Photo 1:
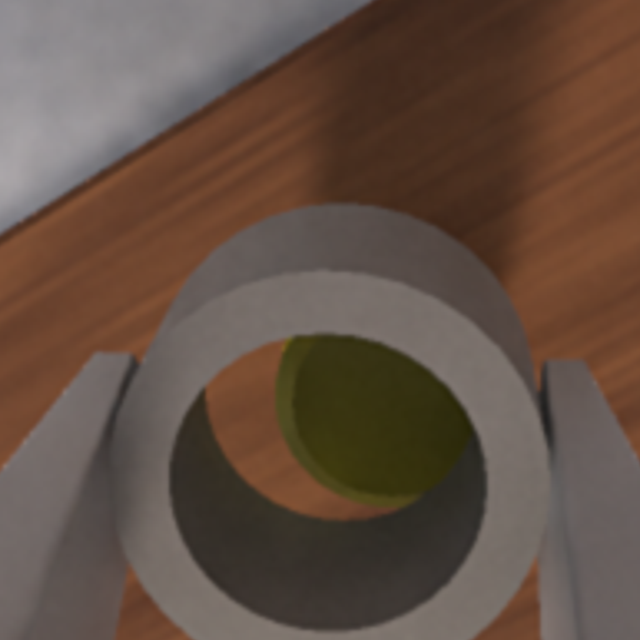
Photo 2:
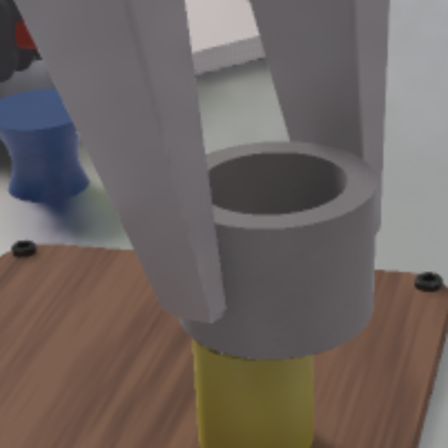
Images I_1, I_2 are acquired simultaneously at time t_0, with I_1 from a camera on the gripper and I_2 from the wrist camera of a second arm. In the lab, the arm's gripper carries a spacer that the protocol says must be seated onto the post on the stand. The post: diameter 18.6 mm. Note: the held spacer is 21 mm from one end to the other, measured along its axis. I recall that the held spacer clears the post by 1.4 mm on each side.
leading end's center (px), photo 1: (341, 392)
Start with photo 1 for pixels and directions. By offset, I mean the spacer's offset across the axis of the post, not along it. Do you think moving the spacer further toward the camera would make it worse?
Yes
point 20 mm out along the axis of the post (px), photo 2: (248, 198)
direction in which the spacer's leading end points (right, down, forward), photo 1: [0.09, -0.38, 0.92]
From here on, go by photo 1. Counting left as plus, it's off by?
3.9 mm
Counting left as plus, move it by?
-3.9 mm
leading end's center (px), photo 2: (274, 309)
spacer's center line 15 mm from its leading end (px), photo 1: (331, 457)
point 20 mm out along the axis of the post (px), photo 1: (384, 495)
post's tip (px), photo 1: (391, 404)
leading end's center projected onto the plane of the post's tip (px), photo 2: (274, 311)
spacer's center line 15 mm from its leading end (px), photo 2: (273, 220)
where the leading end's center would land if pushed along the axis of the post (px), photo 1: (342, 390)
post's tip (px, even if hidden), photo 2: (252, 318)
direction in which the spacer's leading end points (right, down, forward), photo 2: [0.08, 0.81, 0.58]
